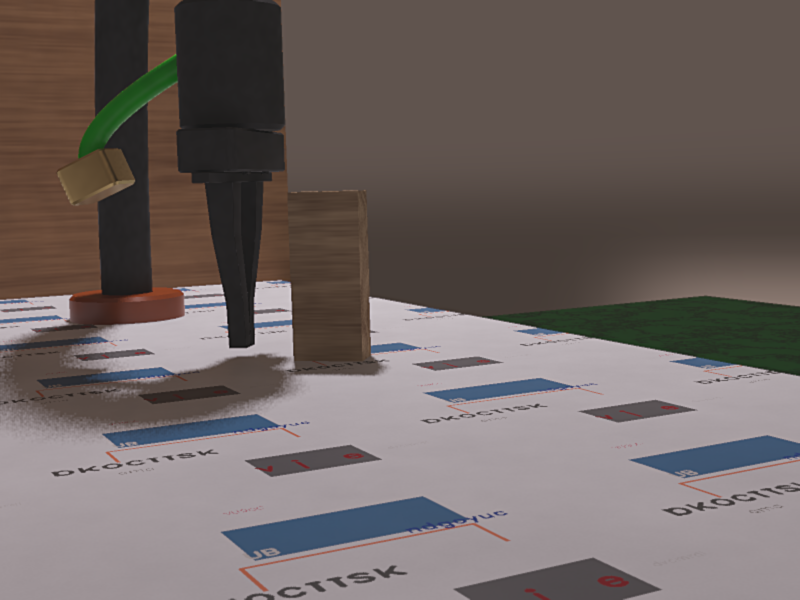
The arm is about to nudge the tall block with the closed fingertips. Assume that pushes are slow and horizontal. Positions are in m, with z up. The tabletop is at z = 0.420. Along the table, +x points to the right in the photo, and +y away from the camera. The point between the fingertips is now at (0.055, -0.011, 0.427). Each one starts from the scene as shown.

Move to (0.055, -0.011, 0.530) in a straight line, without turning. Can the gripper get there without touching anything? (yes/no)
yes

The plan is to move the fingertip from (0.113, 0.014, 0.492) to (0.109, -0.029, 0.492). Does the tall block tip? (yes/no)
yes

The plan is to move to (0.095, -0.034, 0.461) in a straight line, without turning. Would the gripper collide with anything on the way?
Yes.

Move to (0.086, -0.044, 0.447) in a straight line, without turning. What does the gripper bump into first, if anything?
The tall block

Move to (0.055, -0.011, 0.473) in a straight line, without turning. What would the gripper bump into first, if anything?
Nothing

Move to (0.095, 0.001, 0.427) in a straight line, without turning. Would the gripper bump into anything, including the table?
Yes.
